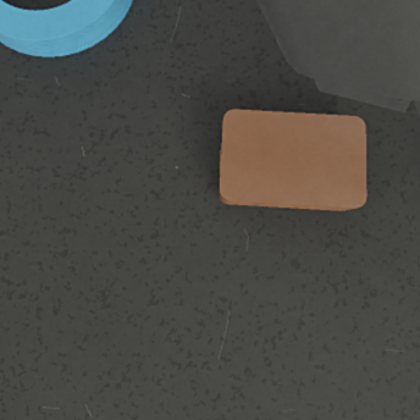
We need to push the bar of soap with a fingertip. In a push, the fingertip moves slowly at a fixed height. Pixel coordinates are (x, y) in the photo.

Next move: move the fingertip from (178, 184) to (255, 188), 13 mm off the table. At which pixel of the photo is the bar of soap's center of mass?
(289, 161)

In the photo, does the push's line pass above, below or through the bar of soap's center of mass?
Below it

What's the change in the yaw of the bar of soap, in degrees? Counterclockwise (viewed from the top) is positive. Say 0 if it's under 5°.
11
